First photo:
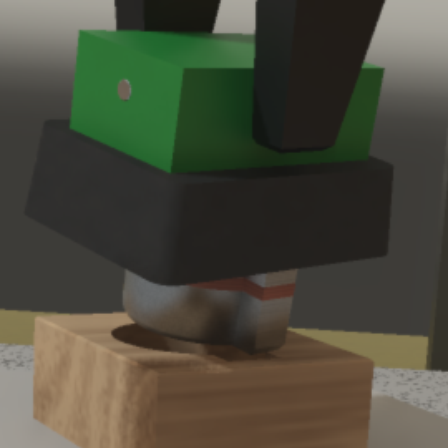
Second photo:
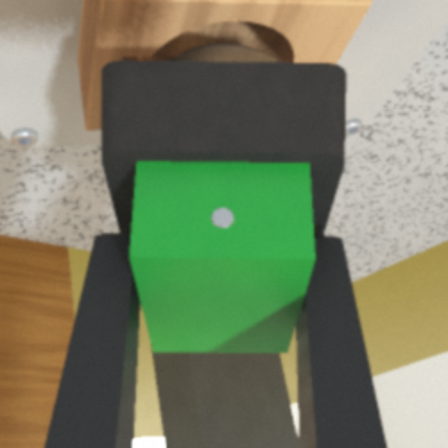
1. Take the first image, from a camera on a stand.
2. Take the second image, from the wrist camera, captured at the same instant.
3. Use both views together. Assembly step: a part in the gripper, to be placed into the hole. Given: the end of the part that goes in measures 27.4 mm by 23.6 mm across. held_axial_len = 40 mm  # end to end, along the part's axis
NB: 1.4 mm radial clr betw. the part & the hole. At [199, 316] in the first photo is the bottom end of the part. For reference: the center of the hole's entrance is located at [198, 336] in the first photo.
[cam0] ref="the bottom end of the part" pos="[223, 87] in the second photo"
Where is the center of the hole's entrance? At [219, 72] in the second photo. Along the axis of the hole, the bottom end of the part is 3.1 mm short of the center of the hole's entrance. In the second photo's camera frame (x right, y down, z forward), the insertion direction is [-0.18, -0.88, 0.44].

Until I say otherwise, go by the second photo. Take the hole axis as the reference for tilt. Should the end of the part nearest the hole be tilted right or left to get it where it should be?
left
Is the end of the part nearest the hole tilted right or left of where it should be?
right
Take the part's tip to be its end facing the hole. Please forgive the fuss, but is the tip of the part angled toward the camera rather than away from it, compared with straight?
No
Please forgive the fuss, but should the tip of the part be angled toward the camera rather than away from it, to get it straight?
Yes
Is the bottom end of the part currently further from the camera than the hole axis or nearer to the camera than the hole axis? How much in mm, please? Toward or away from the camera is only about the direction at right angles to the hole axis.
Further, 0.2 mm
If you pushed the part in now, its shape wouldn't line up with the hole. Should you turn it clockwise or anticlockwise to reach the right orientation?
Turn it clockwise.
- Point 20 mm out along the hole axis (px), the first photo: [204, 204]
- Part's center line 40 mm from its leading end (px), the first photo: [236, 50]
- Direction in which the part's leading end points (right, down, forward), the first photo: [-0.16, 0.90, 0.40]
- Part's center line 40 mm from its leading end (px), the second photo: [221, 312]
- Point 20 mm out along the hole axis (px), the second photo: [241, 174]
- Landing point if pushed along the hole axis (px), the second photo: [219, 72]
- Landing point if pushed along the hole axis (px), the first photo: [198, 336]
